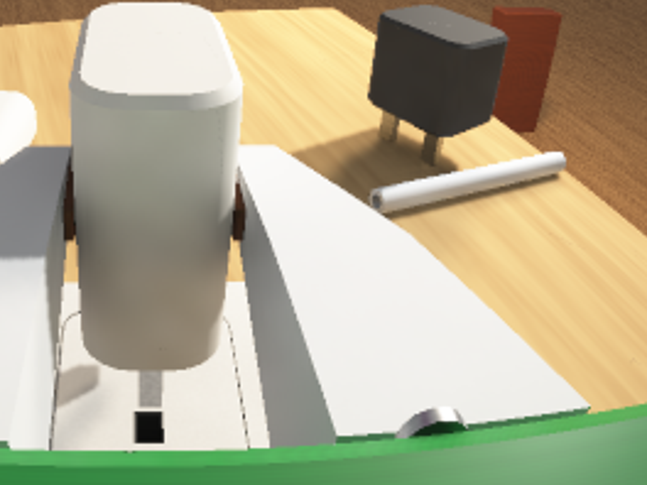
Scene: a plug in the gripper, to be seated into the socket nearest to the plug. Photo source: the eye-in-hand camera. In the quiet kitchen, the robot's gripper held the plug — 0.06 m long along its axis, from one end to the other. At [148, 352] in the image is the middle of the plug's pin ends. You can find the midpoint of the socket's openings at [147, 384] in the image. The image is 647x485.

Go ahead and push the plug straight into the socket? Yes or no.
Yes. It's lined up and straight, so guide it straight in.
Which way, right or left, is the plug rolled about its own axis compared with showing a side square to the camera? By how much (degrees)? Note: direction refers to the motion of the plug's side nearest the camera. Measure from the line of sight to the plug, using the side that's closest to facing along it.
right, 2°
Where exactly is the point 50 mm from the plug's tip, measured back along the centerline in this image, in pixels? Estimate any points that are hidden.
[152, 105]
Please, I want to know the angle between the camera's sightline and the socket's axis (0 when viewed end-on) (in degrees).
43°
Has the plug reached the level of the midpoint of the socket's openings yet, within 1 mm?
no
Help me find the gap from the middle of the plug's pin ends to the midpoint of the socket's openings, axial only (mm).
8.8 mm
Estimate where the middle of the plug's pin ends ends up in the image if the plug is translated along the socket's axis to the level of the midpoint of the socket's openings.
[147, 384]
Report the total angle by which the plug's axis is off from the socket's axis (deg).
0°
